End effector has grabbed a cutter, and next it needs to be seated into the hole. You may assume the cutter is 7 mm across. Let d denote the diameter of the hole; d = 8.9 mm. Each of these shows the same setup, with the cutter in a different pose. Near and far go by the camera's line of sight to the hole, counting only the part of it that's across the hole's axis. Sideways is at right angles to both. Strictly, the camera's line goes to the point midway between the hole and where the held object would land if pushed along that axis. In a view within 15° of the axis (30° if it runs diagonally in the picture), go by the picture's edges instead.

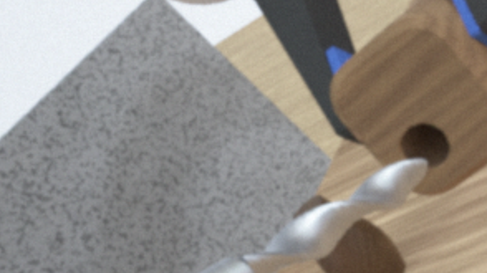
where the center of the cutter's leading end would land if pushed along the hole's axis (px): (425, 156)

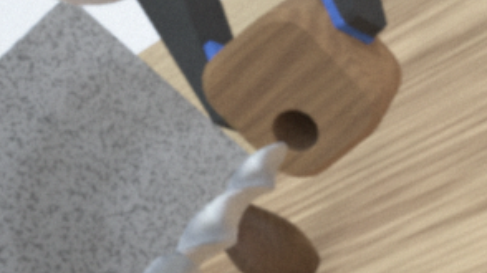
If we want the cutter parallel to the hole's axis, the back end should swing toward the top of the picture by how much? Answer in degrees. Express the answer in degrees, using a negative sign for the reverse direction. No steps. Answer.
0
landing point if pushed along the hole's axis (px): (295, 131)

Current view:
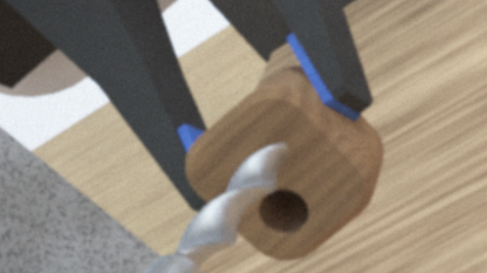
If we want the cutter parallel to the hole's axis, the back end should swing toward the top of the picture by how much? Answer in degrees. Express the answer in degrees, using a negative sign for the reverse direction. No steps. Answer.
6
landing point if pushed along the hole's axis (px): (279, 151)

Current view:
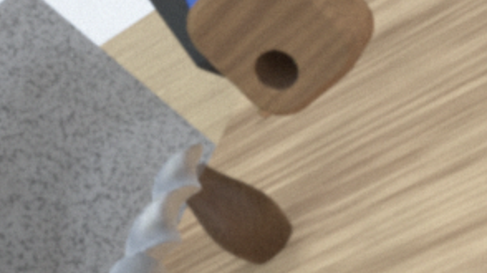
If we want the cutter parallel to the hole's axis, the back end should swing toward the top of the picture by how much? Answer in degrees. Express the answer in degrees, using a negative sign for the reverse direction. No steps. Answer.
0
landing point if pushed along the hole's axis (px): (239, 104)

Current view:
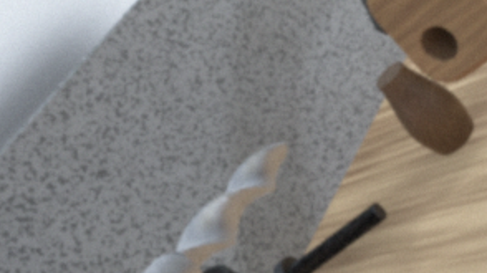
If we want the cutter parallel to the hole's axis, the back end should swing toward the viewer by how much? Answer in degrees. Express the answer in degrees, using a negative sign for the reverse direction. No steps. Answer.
-17
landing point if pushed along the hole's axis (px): (382, 43)

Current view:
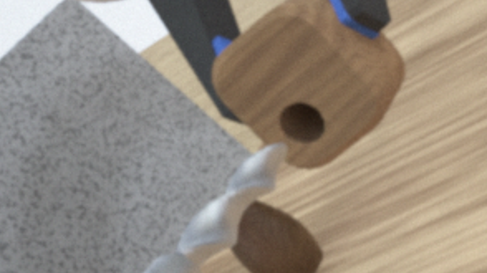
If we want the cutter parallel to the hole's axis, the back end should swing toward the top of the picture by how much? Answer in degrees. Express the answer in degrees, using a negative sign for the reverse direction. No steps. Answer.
0
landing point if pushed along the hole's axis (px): (302, 124)

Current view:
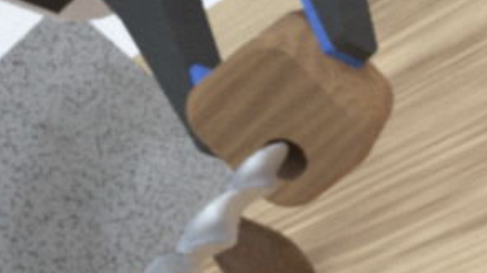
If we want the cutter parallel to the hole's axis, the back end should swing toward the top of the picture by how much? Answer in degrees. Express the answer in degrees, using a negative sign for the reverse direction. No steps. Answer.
0
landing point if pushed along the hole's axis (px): (284, 145)
